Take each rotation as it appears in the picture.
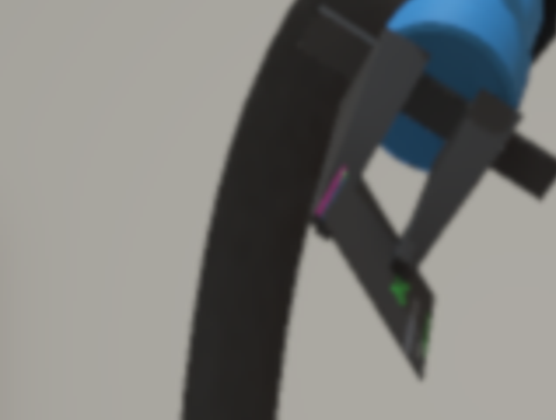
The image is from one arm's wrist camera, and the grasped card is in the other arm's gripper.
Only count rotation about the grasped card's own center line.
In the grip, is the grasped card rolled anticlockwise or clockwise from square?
clockwise
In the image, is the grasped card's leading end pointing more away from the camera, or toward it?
toward
